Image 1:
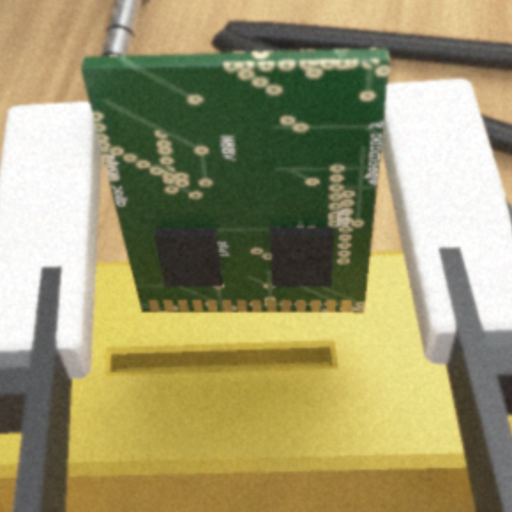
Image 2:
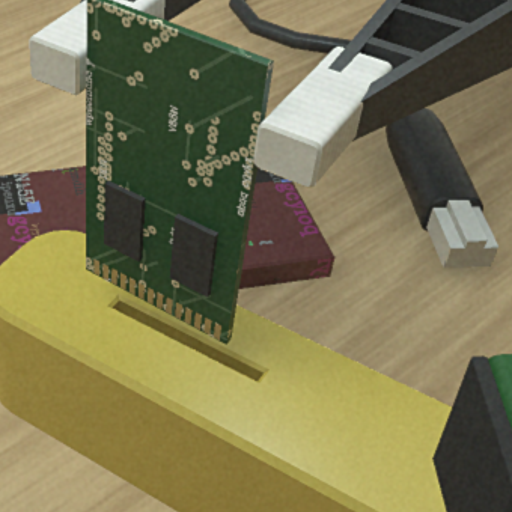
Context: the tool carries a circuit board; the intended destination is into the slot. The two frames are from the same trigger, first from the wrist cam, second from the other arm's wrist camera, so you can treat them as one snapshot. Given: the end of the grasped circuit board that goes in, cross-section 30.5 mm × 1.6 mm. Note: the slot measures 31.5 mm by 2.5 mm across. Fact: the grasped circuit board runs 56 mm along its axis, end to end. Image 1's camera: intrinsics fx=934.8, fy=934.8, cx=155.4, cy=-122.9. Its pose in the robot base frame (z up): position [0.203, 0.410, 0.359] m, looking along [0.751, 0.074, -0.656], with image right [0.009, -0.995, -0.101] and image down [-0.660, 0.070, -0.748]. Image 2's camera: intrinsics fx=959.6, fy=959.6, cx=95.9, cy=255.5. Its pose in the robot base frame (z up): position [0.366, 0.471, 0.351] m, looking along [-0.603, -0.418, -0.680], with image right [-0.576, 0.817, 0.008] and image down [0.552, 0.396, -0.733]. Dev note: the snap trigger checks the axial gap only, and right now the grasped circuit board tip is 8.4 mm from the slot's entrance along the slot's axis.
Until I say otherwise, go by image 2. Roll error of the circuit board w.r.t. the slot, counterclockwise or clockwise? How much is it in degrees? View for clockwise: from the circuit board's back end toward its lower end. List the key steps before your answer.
Across its lower end, its midline runs from (88, 268) to (228, 342)
Matched to the slot, that would run from (86, 269) to (230, 340)
So it's rolled about 2° clockwise
Answer: 2° clockwise
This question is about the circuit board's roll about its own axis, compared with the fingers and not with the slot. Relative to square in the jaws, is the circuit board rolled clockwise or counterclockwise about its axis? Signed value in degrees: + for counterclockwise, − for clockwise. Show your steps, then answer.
Across its lower end, its midline runs from (88, 268) to (228, 342)
Square in the fingers, that would run from (86, 270) to (230, 340)
So it's rolled about 3° clockwise
Answer: -3
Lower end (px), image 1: (251, 307)
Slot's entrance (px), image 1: (219, 357)
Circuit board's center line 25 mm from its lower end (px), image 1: (244, 215)
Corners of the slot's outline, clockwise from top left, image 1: (110, 352), (330, 344), (332, 363), (109, 370)
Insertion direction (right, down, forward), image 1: [0.10, 0.75, 0.66]
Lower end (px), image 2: (155, 303)
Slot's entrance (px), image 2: (185, 336)
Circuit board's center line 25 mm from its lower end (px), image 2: (163, 195)
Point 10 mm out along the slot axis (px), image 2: (189, 298)
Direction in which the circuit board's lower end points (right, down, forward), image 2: [-0.01, 0.73, 0.68]
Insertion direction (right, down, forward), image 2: [-0.01, 0.73, 0.68]
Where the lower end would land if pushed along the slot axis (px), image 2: (153, 335)
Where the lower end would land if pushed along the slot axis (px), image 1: (253, 333)
